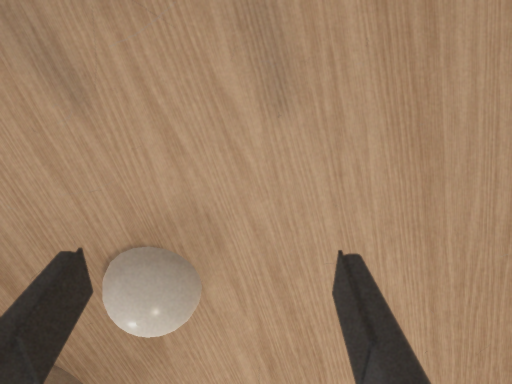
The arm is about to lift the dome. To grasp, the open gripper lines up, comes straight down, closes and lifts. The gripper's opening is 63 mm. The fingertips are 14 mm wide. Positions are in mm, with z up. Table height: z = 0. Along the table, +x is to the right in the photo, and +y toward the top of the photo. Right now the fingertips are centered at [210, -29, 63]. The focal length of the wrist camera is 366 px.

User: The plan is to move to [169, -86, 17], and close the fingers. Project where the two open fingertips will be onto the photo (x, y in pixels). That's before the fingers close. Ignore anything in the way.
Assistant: [64, 302] and [208, 303]

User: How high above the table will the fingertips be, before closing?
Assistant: 17 mm

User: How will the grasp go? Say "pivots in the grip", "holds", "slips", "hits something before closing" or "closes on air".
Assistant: slips

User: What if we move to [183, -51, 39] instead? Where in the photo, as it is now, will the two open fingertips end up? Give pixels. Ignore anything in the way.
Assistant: [50, 275] and [236, 277]

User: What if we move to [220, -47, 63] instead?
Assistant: [139, 319] and [365, 321]

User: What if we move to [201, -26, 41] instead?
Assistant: [84, 214] and [292, 216]

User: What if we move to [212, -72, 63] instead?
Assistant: [124, 377] and [327, 378]
